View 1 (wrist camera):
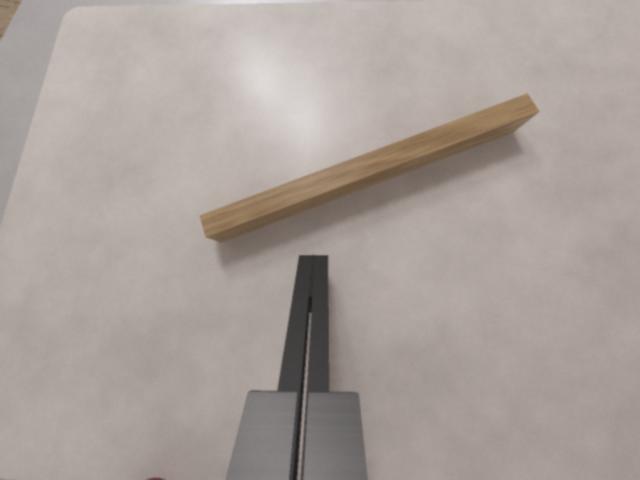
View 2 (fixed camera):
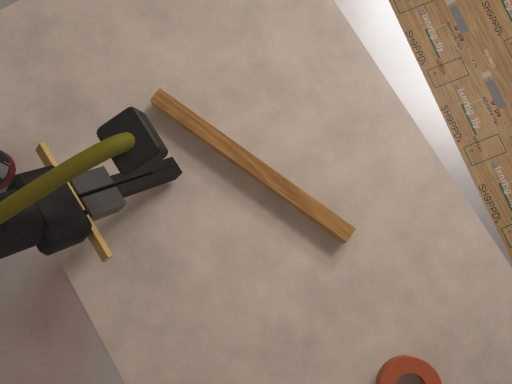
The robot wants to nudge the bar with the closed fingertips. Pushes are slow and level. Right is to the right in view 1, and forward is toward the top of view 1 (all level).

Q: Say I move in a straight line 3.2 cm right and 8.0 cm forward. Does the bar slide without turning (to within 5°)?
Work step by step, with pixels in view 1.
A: The push goes from (314, 262) to (357, 157).
In view 1, it goes mostly up.
The center of mass is at (369, 170).
The push's line passes left of the center of mass.
Pushing up, left of the center of mass, turns it clockwise.
Answer: No

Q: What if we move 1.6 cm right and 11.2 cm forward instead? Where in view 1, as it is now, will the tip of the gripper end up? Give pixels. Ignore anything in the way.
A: (334, 120)

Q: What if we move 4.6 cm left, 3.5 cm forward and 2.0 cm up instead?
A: (241, 206)

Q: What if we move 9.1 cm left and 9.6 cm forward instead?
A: (200, 142)
